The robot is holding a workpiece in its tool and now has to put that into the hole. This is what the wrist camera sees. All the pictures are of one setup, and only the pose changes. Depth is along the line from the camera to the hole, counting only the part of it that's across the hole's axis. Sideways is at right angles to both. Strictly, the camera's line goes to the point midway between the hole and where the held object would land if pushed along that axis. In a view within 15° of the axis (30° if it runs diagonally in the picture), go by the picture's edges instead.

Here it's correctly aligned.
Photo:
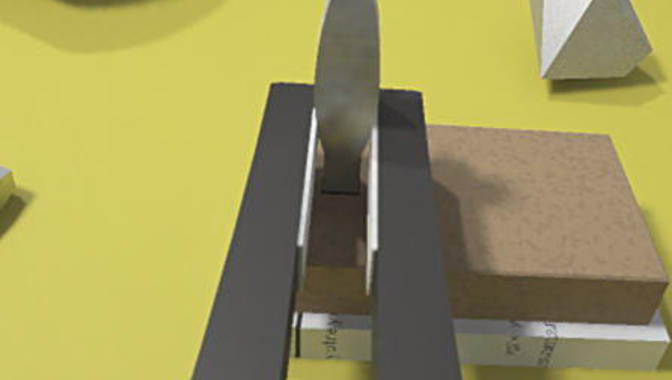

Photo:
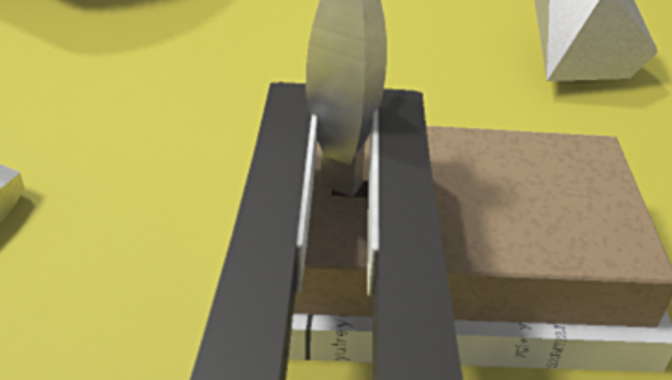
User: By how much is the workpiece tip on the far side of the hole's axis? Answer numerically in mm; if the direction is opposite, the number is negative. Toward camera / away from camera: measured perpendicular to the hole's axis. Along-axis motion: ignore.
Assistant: -0.1
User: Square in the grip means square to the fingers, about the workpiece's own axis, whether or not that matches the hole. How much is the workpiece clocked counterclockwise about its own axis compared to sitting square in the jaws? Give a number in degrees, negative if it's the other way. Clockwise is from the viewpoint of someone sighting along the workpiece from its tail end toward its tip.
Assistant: -24.4
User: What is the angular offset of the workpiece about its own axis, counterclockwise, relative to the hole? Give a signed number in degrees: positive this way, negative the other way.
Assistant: -24.4
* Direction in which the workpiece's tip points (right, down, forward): [-0.08, 0.81, 0.58]

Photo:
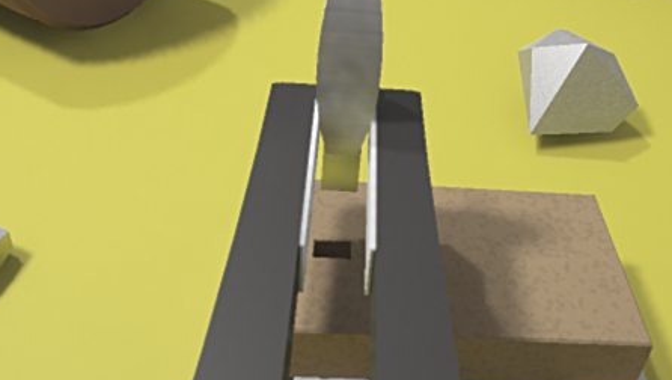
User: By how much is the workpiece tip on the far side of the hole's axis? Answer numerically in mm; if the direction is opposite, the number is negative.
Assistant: 1.5
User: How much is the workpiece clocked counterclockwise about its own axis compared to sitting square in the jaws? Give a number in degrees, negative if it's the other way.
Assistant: 0.1
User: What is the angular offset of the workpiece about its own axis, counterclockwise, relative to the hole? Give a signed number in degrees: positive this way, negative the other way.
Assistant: 0.0
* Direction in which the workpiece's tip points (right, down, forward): [-0.10, 0.90, 0.43]

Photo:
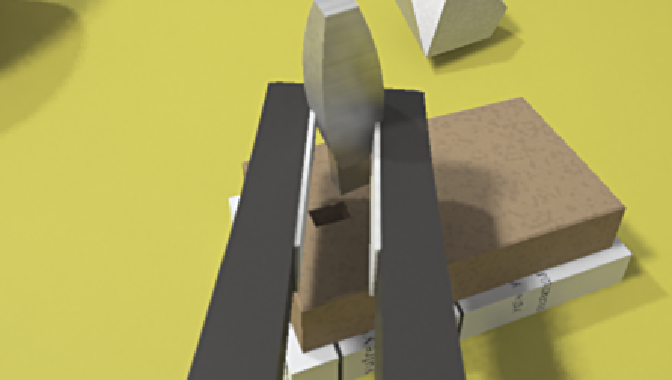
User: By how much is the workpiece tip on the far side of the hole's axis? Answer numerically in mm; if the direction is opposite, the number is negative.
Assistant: 1.2
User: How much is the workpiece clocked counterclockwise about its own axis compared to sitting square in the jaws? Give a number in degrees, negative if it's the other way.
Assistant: 26.5
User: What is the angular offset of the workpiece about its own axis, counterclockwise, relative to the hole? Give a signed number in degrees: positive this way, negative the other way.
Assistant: 3.1
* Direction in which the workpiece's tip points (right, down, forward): [0.01, 0.70, 0.71]

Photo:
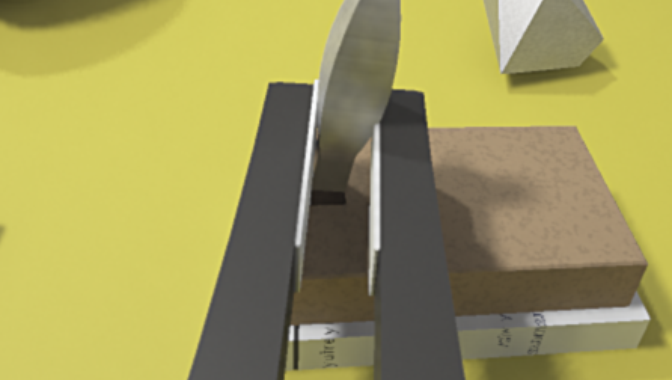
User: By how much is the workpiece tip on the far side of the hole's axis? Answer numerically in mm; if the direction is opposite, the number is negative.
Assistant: 0.0
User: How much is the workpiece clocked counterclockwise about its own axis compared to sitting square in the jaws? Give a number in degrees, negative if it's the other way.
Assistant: 7.8
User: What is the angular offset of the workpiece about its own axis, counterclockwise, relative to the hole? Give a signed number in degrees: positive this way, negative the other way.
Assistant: 1.5
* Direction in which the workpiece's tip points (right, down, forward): [-0.25, 0.78, 0.57]

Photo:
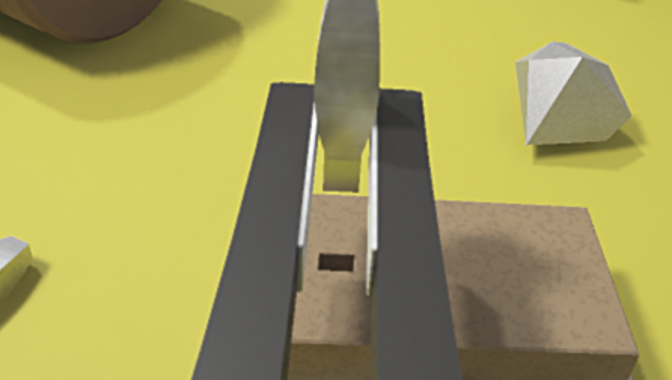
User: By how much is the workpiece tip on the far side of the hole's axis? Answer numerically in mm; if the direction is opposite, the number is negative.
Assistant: 0.1
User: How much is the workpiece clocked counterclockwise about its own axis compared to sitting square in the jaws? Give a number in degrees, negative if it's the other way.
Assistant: 0.0
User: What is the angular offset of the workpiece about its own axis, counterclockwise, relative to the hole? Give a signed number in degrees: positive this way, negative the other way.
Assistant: 0.0
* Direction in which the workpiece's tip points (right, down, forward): [-0.09, 0.82, 0.56]

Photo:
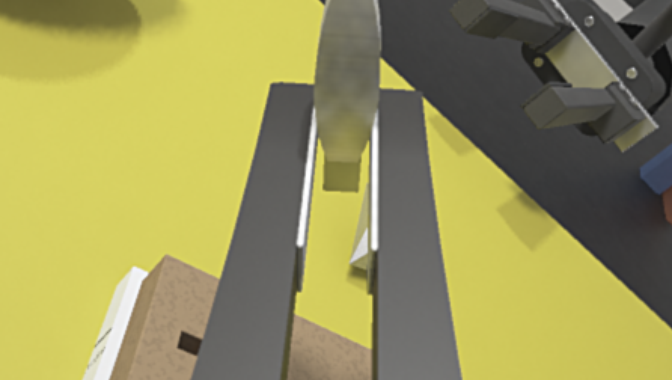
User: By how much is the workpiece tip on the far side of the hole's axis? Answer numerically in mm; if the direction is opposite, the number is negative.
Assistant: -0.6
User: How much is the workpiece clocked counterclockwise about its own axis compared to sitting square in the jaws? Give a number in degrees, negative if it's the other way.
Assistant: 0.0
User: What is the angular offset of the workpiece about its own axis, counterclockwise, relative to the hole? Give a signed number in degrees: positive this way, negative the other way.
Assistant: 0.0
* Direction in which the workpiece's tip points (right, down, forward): [-0.09, 0.80, 0.59]

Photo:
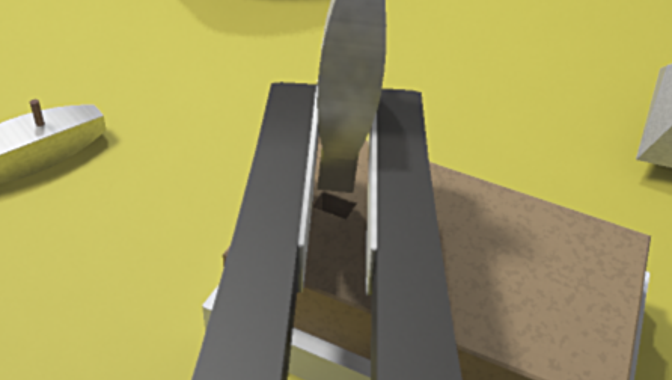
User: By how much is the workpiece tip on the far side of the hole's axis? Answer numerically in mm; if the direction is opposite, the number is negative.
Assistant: -0.1
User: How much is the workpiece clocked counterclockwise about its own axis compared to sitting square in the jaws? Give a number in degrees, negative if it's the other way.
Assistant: 0.2
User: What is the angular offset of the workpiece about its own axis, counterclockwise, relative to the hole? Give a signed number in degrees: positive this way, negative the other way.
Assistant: 23.4
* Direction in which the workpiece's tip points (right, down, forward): [-0.15, 0.85, 0.50]
